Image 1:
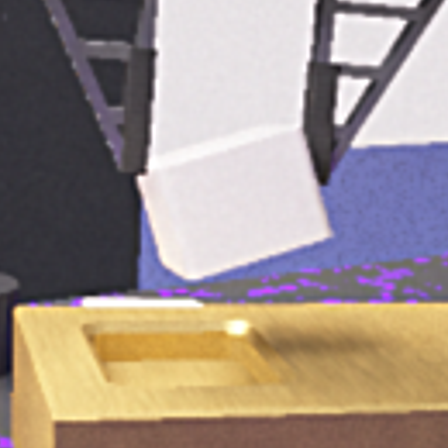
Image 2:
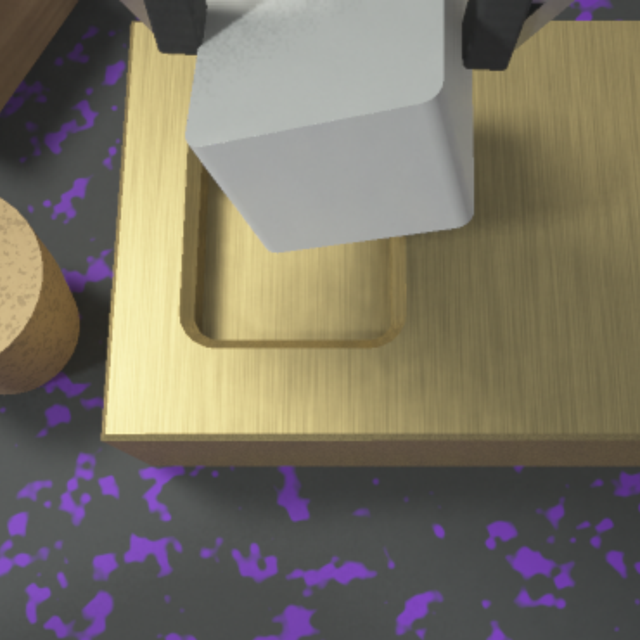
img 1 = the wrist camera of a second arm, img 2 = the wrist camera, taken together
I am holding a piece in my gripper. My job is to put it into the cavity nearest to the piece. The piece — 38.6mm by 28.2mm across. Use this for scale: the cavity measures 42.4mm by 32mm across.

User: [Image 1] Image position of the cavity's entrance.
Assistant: (184, 350)
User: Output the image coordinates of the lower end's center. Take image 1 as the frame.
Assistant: (243, 249)
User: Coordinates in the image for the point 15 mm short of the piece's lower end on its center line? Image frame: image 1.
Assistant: (222, 175)
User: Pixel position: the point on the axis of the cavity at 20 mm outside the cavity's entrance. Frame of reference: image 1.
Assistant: (188, 250)
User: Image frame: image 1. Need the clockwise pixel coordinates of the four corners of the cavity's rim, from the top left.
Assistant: (87, 323), (240, 322), (291, 381), (118, 384)
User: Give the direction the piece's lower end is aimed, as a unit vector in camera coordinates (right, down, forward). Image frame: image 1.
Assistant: [0.27, 0.95, 0.16]
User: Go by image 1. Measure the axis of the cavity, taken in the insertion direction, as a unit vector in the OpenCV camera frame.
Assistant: [-0.06, 0.97, 0.22]
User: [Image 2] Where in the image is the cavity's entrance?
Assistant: (294, 212)
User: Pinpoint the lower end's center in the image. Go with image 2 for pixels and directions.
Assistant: (369, 120)
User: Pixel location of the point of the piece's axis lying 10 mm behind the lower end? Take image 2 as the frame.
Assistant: (347, 63)
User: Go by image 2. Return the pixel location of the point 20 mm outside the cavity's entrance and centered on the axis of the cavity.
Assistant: (283, 140)
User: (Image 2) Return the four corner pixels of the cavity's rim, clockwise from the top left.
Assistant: (201, 97), (390, 96), (394, 336), (190, 336)
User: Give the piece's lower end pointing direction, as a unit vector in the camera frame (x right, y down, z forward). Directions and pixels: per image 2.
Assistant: [0.30, 0.33, 0.89]
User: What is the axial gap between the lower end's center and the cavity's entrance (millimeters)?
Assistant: 19 mm
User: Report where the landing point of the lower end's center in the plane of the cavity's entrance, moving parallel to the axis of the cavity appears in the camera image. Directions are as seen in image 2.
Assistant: (365, 192)
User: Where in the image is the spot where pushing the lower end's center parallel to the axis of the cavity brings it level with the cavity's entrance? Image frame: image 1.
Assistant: (238, 345)
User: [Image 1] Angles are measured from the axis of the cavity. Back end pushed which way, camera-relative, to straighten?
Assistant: Toward the camera.
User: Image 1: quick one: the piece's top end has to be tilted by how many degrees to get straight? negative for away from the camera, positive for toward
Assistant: +4°
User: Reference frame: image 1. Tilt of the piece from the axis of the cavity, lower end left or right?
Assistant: Right
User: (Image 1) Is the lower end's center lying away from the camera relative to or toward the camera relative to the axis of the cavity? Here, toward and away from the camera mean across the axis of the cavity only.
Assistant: Away
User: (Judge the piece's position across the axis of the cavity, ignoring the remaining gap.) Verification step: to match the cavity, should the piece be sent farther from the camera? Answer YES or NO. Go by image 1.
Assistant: NO
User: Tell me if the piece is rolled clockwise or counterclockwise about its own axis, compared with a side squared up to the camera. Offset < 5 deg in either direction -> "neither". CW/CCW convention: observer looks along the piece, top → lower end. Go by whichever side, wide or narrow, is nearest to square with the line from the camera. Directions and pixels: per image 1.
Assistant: Counterclockwise
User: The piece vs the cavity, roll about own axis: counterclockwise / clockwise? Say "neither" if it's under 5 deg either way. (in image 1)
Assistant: neither
